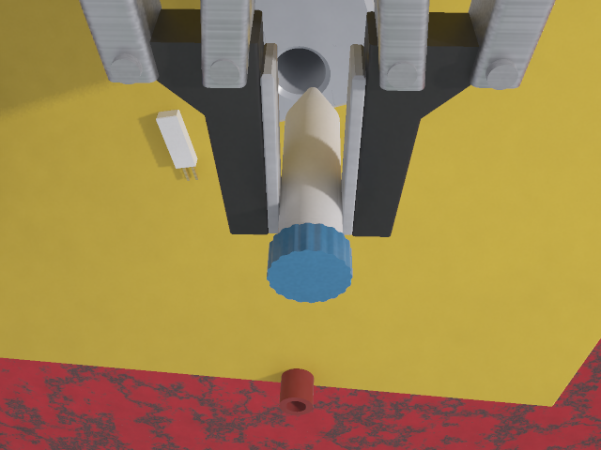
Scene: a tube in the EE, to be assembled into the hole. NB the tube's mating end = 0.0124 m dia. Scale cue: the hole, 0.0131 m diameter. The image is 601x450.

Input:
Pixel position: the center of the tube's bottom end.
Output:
(312, 92)
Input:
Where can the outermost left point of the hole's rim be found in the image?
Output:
(273, 72)
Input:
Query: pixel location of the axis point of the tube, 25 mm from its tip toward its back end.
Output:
(311, 162)
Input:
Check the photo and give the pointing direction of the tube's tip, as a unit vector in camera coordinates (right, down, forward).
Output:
[0.02, -0.74, 0.68]
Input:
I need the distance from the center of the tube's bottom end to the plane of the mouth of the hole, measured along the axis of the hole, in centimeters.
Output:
0.76
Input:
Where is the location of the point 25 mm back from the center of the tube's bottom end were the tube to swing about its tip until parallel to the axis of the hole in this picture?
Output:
(309, 158)
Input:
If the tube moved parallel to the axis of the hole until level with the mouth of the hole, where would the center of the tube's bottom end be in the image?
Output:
(313, 75)
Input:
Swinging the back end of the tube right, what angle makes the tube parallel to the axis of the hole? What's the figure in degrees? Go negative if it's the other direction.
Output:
-1.5
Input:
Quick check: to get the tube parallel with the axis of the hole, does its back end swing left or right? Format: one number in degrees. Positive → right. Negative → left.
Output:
-1.5
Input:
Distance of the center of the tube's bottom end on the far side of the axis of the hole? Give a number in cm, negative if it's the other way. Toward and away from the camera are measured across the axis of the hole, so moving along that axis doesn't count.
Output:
0.00
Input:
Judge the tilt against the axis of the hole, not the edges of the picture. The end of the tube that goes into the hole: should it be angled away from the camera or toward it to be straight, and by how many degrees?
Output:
Away from the camera, 2.8°
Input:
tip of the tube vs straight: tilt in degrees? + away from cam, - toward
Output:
-2.8°
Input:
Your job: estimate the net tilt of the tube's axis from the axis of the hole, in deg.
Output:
3.2
